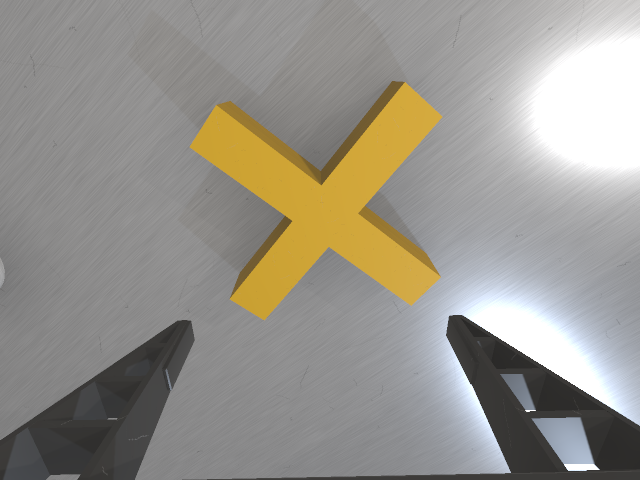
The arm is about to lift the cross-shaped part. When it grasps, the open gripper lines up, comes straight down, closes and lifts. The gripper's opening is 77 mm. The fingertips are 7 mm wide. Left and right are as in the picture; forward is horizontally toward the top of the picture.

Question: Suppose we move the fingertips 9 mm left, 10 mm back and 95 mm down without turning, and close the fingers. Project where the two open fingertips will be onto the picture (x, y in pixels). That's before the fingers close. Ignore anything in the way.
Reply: (231, 235) and (371, 233)

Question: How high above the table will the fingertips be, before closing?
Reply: 14 mm

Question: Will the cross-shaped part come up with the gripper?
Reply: No

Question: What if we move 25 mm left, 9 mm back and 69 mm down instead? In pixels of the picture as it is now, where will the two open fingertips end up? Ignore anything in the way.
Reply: (186, 256) and (346, 253)

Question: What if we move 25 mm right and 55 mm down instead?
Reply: (288, 251) and (464, 248)

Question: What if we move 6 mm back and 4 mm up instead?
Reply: (191, 354) and (448, 349)

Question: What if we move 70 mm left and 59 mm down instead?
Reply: (76, 248) and (248, 244)

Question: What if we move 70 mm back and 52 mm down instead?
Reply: (243, 378) and (394, 375)

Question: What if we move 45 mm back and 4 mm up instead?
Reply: (207, 443) and (432, 439)
